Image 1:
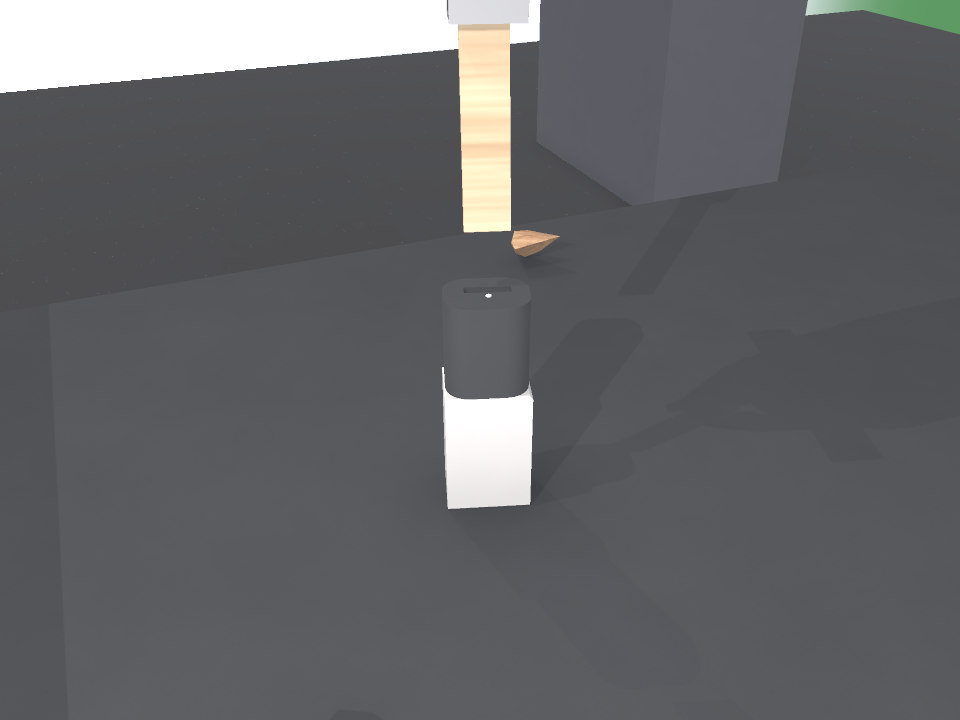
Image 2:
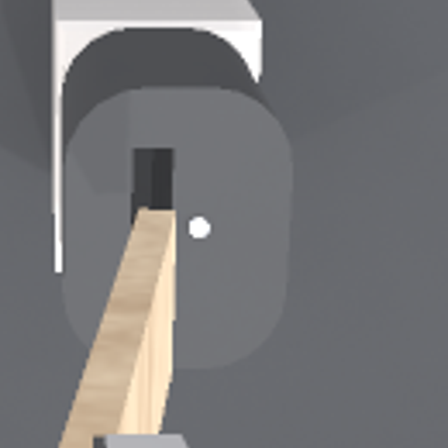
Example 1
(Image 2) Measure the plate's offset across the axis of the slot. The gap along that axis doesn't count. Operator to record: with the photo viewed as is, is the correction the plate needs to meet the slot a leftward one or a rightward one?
Rightward
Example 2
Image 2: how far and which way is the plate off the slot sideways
0.8 mm left
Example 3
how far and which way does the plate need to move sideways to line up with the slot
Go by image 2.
0.8 mm right
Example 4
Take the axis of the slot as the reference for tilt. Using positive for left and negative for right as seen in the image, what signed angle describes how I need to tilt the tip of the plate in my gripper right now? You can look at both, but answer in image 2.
8°
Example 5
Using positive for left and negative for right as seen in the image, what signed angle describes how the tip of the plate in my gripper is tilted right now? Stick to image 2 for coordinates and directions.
-8°
